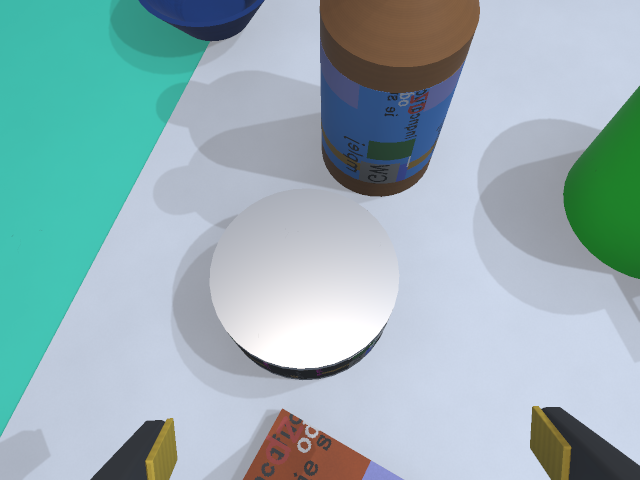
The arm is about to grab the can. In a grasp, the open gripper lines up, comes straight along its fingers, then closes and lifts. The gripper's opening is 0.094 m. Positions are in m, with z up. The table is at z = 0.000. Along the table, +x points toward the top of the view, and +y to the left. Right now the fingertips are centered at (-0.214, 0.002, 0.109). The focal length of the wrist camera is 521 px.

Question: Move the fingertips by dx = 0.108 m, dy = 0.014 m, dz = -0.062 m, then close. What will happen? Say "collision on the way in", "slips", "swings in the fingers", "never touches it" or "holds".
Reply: never touches it

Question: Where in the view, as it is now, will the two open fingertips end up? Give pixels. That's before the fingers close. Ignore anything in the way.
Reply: (206, 190) and (412, 183)

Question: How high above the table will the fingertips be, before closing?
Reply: 0.047 m
